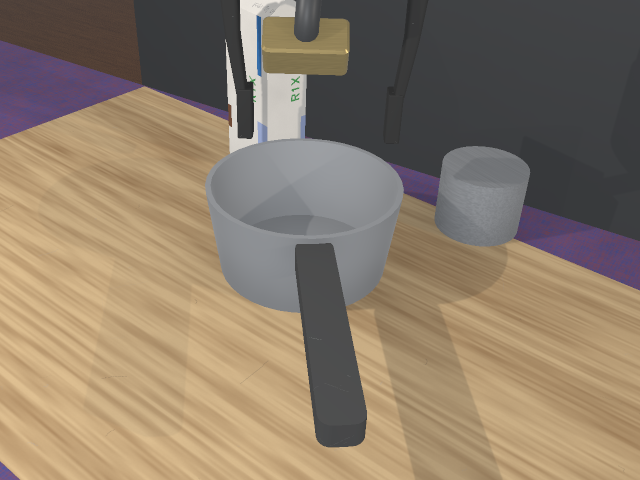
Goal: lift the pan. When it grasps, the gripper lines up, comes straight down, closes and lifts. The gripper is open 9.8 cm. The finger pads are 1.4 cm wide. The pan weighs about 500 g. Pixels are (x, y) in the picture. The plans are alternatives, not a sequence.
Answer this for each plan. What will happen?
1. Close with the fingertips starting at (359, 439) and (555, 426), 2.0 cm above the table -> A finger hits the pan on the way in.
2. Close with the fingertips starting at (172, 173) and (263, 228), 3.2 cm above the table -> It swings in the fingers, since they grip too far from its center of mass.
